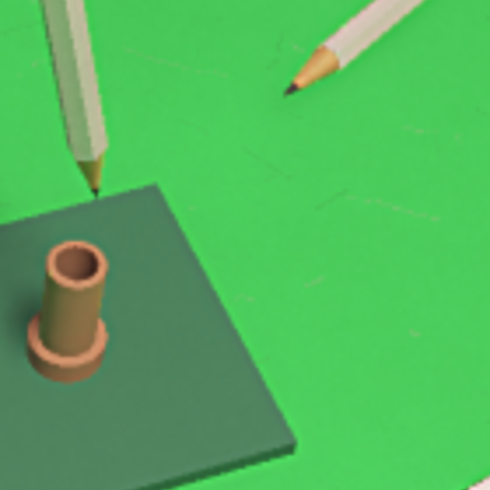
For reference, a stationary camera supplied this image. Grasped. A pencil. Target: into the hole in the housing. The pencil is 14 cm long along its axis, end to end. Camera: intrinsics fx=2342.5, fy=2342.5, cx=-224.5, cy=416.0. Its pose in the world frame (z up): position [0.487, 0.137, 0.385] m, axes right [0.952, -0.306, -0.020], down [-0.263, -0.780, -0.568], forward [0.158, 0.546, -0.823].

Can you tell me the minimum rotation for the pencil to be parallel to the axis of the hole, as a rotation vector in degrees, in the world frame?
[2, 12, 0]

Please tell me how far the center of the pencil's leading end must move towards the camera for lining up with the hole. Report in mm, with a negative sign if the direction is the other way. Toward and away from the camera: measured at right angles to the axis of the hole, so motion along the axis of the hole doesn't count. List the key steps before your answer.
Leading end at (96, 195), hole at (76, 263)
Gap along the axis ≈ 12.0 mm
Pushed straight in, it lands at (90, 236)
Its miss has a component of 28.5 px further from the camera
Scale that way ≈ 4.1 px/mm
Offset = 28.5 / 4.1 = 7.0 mm
=> +7.0

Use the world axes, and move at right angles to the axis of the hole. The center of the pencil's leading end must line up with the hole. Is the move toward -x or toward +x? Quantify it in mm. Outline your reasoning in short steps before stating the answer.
Move to the right ≈ -1.9 mm, along [0.88, -0.47, 0.00]
Move further from the camera ≈ -6.9 mm, along [0.47, 0.88, 0.00]
x: -1.9 × 0.88 + -6.9 × 0.47 = -4.9 mm
=> 4.9 mm -x

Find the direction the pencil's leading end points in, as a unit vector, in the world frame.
[0.20, -0.04, -0.98]

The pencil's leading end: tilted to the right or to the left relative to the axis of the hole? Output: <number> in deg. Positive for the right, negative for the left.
+11

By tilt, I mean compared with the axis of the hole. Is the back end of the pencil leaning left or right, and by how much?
Left, 11°

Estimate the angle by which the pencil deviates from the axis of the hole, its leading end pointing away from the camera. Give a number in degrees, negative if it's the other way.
+4

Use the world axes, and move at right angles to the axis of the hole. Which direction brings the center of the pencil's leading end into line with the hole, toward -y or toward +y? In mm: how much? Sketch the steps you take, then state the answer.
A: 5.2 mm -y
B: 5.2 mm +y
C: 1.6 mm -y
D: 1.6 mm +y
Move to the right ≈ -1.9 mm, along [0.88, -0.47, 0.00]
Move further from the camera ≈ -6.9 mm, along [0.47, 0.88, 0.00]
y: -1.9 × -0.47 + -6.9 × 0.88 = -5.2 mm
=> A

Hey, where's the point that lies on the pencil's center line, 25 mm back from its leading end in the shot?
(80, 110)

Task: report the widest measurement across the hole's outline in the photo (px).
45

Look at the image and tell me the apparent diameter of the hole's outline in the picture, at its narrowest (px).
35

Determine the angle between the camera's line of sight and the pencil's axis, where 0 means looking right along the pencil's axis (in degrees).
38

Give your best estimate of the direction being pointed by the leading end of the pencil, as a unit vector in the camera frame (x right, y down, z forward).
[0.22, 0.53, 0.82]
